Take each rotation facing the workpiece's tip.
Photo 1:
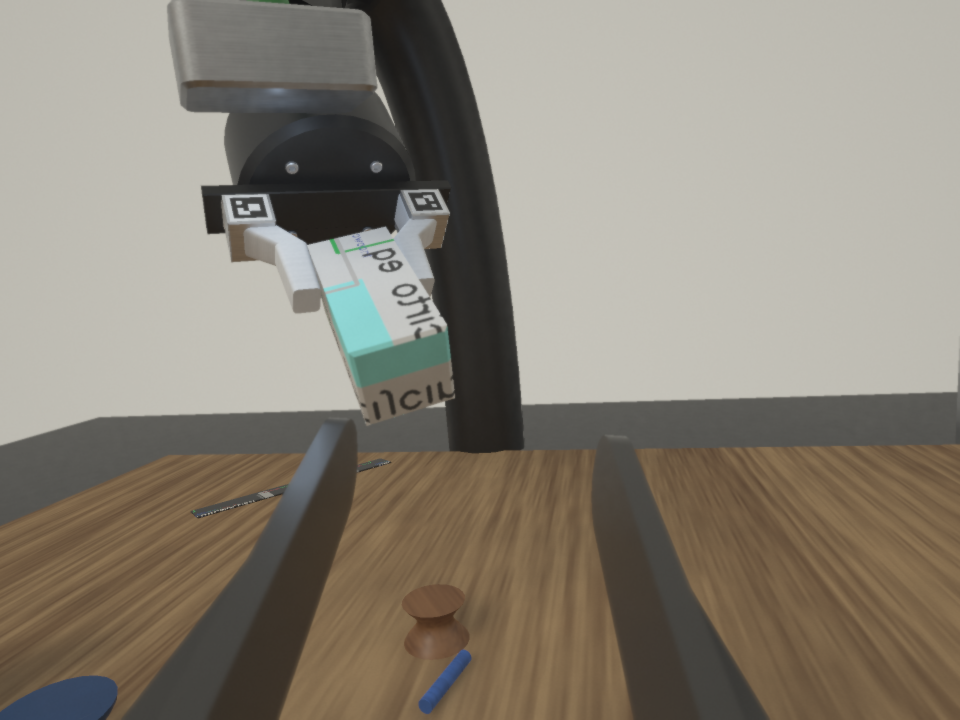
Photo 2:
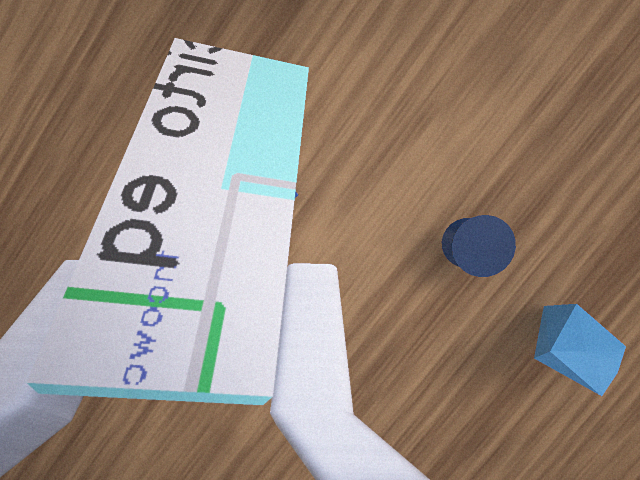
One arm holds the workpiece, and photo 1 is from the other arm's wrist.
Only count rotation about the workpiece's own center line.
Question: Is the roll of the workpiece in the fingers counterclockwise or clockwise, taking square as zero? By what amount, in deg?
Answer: 12° counterclockwise

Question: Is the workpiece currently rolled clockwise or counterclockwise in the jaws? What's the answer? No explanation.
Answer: counterclockwise
